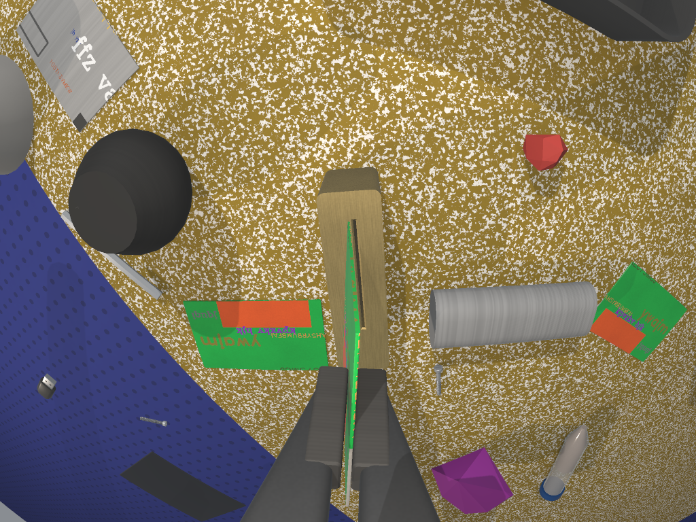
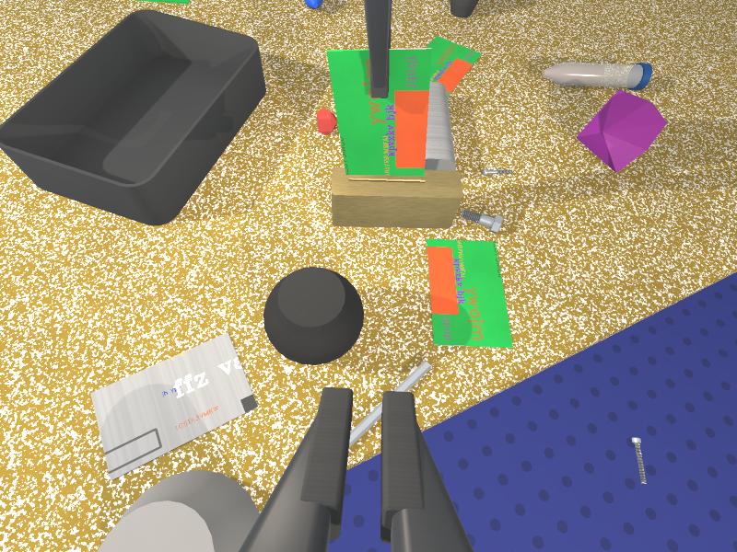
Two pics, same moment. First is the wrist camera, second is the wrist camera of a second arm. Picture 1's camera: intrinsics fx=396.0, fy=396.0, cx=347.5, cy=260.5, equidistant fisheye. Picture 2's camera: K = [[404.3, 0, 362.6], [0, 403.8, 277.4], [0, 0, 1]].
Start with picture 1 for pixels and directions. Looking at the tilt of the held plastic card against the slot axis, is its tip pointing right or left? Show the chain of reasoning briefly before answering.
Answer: Tip at (346, 285)
50 mm back along its center line: (348, 351)
If it were straight, that would be at (339, 370)
The difference has a component of 8.2 px right
At about 3.34 px/mm, that's 8.2 / 3.34 = 2.5 mm
Its tail end leans asin(2.5 / 50) = 3° that way, so its tip points left
Answer: left
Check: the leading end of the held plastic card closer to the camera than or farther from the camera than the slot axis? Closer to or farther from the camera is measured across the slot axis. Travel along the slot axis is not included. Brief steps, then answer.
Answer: Picture 1: tip at (346, 285), slot at (359, 278)
Picture 2: tip at (384, 175), slot at (387, 180)
Let g be the gap along the axis, d the offset away from picture 1's camera, and s the offset to the right in picture 1
s ≈ -5.4 mm
In picture 1 it looks 3.1 mm out along the axis: 0.5 g + 0.87 d + 0.03 s = 3.1
In picture 2 it looks 3.3 mm out along the axis: 0.68 g + 0.02 d + 0.74 s = 3.3
Solving: g = 10.8 mm, d = -2.5 mm
Answer: closer
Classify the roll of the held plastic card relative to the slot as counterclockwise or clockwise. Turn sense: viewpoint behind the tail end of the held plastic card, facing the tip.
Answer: clockwise
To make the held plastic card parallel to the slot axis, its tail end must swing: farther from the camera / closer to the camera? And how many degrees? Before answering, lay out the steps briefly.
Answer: If it were straight, the held plastic card would be seen about 31° from end-on
It's seen about 23° from end-on
Its tail end leans 31 - 23 = 8° closer to the camera, so its tip points farther from the camera
Answer: 8° farther
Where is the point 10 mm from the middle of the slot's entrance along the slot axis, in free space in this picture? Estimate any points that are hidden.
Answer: (359, 290)
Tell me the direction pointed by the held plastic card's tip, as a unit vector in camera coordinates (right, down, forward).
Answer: [-0.02, -0.33, 0.94]
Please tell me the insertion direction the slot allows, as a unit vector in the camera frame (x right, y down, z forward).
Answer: [0.04, -0.46, 0.89]
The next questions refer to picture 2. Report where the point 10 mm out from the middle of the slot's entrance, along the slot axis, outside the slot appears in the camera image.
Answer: (388, 170)
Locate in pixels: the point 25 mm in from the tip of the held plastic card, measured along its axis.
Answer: (383, 145)
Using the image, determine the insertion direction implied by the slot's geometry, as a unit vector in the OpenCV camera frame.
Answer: [-0.05, 0.48, 0.88]
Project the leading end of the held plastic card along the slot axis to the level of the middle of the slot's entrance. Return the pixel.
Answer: (383, 185)
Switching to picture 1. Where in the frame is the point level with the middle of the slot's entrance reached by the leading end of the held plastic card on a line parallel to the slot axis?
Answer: (347, 272)
